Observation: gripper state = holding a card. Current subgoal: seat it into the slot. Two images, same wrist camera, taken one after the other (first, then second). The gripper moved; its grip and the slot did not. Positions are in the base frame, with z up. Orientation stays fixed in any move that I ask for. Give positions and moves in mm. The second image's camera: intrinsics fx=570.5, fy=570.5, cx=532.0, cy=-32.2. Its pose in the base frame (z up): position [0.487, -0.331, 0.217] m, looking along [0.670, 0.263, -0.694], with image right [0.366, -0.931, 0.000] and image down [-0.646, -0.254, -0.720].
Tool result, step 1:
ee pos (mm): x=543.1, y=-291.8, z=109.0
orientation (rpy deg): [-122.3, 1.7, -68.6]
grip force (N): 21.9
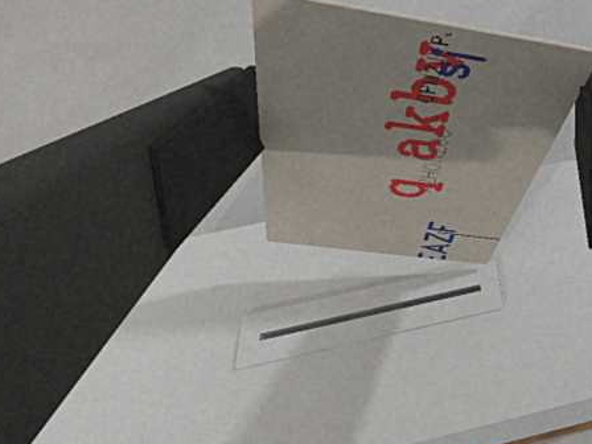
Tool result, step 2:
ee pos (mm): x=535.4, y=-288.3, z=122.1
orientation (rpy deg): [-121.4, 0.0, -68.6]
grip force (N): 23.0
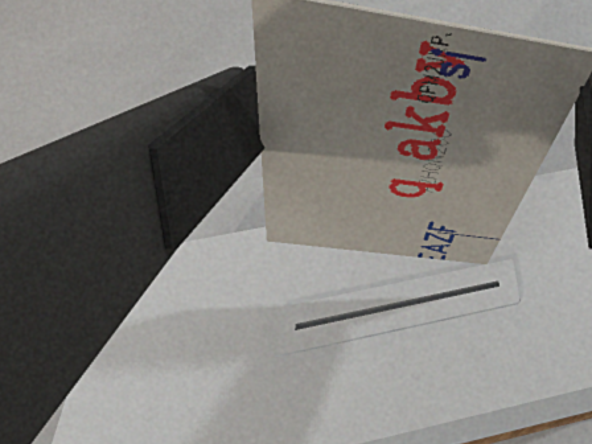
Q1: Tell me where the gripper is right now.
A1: x=535.4, y=-288.3, z=122.1
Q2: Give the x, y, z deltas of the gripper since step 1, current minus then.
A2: x=-7.7, y=3.5, z=13.1
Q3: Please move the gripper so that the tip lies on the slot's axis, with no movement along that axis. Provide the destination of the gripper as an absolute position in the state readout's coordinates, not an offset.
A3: x=531.2, y=-291.8, z=122.1
